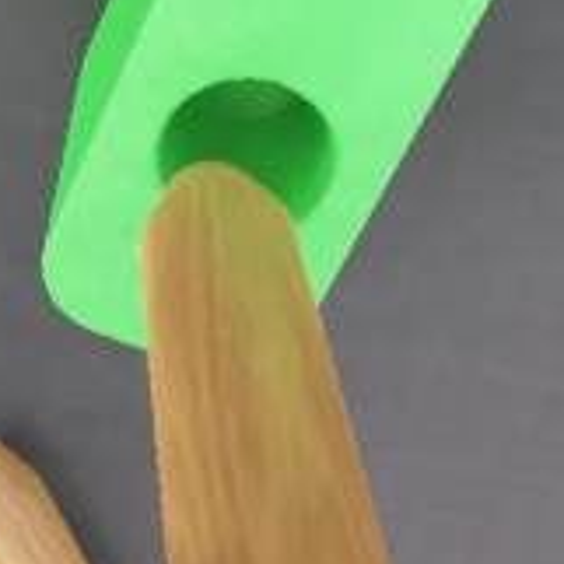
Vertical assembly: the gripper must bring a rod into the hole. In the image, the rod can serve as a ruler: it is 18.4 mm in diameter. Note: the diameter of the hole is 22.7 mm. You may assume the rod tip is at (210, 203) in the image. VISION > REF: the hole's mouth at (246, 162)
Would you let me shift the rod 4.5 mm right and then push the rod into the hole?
No. Tilt the rod's tail end 5° left, pivoting on its tip. Then make that move, and slide it straight in.
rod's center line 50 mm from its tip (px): (257, 458)
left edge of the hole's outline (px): (156, 162)
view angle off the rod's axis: 29°
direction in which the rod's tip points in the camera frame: [-0.13, -0.50, 0.86]
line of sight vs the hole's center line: 27°
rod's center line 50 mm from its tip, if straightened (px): (206, 461)
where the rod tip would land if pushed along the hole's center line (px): (210, 170)
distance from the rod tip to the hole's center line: 4.7 mm
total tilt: 5°
